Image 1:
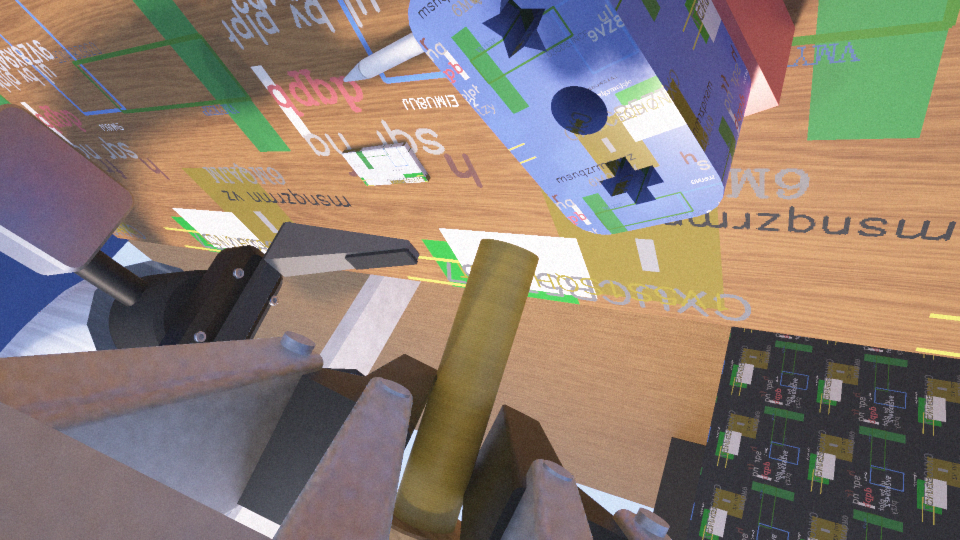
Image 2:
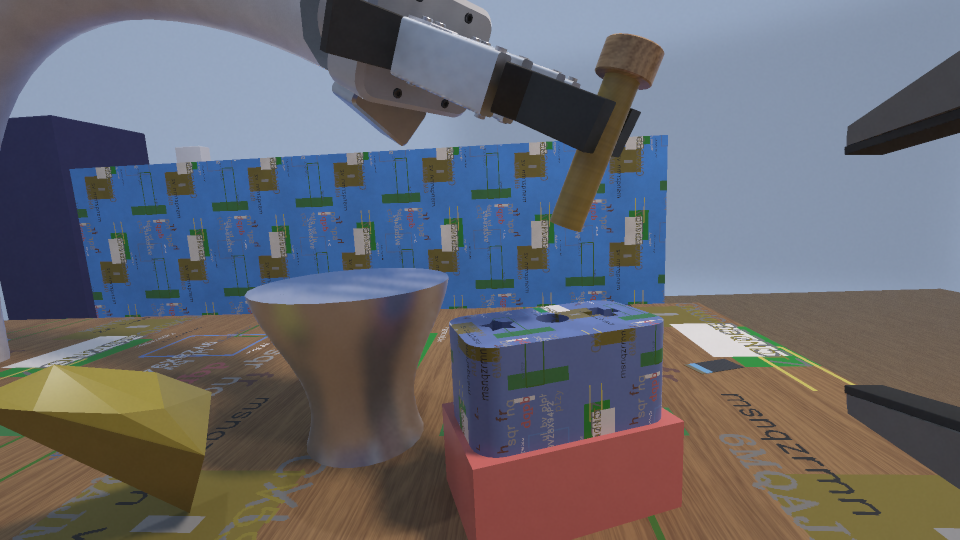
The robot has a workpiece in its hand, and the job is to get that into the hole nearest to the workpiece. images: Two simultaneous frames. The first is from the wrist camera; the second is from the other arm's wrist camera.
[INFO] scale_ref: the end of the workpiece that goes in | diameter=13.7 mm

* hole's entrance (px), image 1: (578, 111)
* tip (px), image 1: (509, 249)
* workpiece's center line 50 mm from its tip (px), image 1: (437, 473)
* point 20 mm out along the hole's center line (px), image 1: (551, 167)
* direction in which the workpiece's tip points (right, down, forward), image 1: [0.31, -0.94, 0.14]
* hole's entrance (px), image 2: (552, 318)
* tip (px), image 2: (565, 226)
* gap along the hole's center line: 40.6 mm
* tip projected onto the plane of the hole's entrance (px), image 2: (566, 320)
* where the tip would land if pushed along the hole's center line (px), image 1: (568, 130)
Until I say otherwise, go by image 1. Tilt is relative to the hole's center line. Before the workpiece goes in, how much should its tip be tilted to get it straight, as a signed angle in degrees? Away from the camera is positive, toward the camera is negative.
+20°
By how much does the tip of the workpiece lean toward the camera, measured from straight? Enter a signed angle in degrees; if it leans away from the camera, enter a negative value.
20°
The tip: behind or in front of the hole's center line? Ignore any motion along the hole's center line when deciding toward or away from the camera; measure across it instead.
behind
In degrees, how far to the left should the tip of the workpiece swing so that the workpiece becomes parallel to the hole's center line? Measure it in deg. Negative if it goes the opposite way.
-8
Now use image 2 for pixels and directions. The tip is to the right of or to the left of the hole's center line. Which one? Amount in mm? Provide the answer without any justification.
right, 6.1 mm
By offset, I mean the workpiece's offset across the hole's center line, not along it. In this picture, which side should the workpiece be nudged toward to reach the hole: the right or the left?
It should be nudged toward the left.
